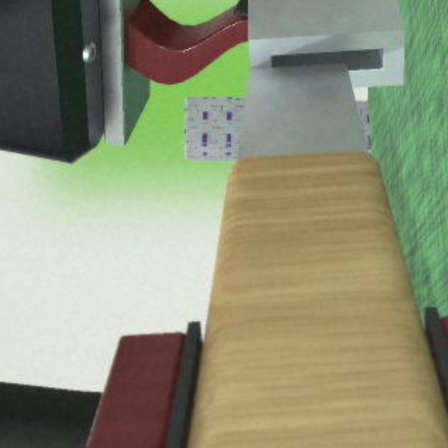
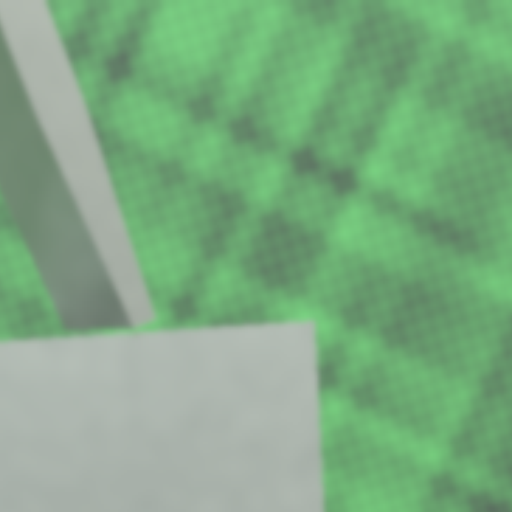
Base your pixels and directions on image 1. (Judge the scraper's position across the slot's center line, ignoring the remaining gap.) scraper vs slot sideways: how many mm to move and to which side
6.3 mm, right
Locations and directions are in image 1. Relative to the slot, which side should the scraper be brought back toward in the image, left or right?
Right
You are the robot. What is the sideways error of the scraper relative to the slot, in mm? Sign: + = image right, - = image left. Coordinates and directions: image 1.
-6.3 mm
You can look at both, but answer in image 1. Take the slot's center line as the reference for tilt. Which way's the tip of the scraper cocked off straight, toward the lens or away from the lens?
Away
